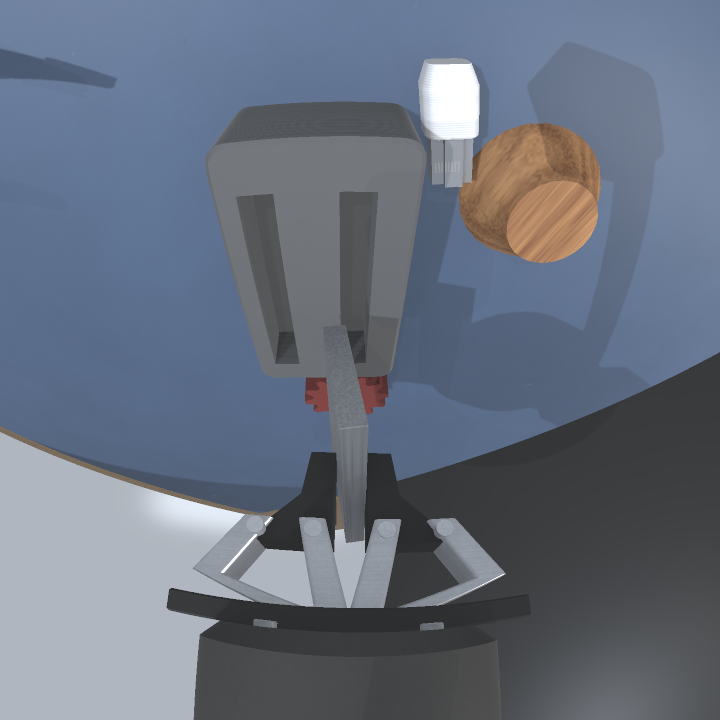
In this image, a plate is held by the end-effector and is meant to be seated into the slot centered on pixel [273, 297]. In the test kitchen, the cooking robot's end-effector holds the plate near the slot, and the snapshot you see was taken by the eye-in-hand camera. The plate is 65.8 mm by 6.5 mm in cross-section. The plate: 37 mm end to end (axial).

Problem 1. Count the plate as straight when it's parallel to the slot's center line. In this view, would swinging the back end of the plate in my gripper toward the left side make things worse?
No
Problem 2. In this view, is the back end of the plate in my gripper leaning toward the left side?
No
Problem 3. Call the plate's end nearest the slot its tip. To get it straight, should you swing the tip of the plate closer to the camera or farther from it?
closer
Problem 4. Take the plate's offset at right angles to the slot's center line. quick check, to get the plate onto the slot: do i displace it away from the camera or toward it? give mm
toward the camera, 35 mm
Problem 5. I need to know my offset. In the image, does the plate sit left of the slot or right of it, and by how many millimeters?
Right of it, 22 mm
